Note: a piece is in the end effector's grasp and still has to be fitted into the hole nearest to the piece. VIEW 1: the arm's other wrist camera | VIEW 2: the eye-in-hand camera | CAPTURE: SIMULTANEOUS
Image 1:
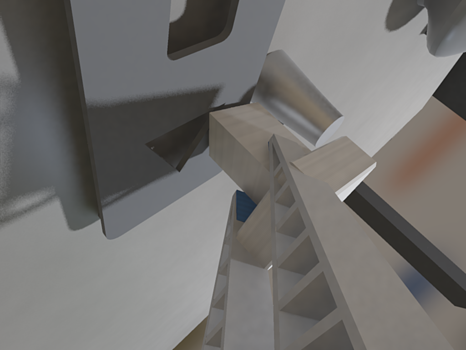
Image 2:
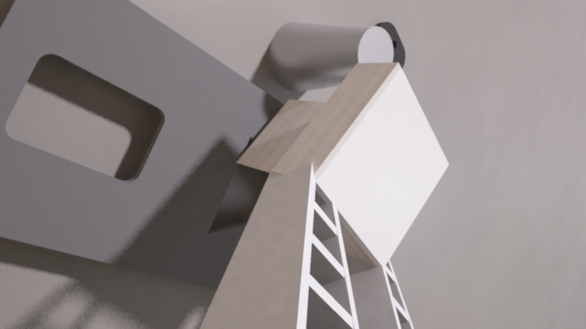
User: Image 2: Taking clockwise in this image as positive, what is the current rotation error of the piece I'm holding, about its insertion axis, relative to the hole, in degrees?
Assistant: +18°
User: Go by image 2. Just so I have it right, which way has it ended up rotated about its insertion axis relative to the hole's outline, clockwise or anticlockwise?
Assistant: Clockwise
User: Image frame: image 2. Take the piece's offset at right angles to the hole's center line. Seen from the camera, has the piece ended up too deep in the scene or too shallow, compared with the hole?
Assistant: Too deep
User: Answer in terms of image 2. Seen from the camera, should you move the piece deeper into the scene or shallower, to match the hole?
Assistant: Shallower
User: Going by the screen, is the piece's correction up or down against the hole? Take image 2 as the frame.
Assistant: The correction is down on the screen.
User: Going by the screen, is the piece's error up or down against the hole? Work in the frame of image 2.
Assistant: The error is up on the screen.
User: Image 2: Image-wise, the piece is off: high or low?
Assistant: High
